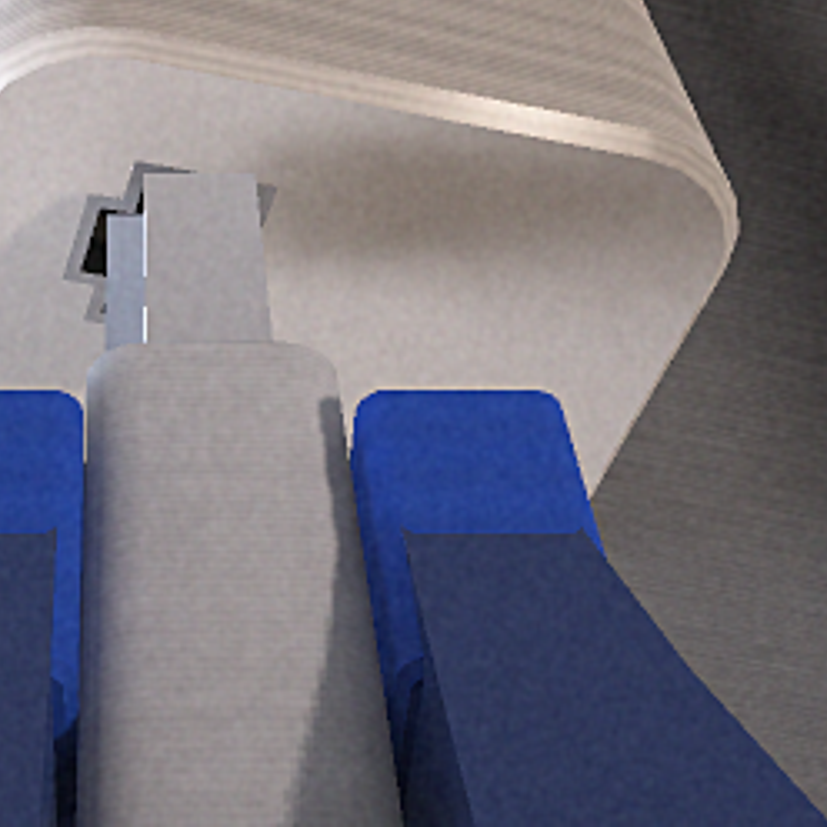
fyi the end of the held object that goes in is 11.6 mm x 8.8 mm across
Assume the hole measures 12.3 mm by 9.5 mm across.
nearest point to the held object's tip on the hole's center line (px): (179, 297)
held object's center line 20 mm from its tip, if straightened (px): (213, 529)
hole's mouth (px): (178, 255)
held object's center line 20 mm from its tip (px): (213, 529)

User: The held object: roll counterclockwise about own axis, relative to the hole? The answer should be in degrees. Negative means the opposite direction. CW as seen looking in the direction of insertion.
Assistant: +14

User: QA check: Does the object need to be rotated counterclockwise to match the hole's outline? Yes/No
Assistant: No

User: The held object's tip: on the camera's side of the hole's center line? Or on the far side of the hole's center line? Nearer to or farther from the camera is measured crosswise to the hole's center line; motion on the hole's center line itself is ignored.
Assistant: camera's side

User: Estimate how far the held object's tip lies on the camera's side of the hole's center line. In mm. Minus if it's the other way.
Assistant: +5
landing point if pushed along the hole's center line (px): (194, 202)

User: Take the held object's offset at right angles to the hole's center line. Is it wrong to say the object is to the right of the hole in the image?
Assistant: No

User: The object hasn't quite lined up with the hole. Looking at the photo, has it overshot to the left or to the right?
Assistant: It has overshot to the right.
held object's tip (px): (196, 243)
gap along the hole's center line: 4 mm
